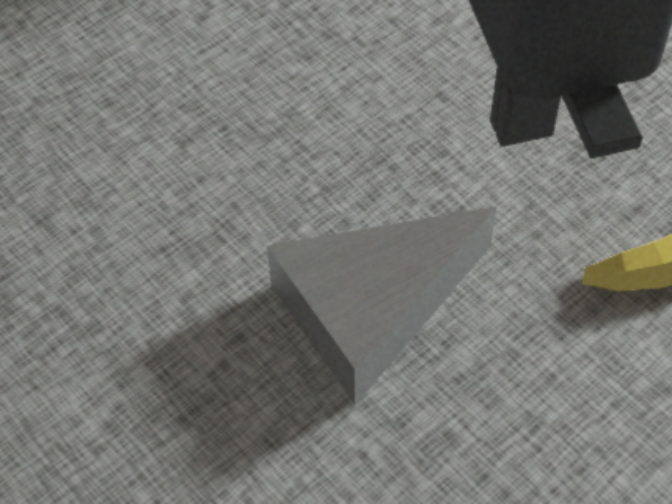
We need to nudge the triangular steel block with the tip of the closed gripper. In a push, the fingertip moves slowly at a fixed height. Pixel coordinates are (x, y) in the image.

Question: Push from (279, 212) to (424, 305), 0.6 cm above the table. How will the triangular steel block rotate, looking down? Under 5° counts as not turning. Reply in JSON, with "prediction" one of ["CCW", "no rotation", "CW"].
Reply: {"prediction": "CW"}
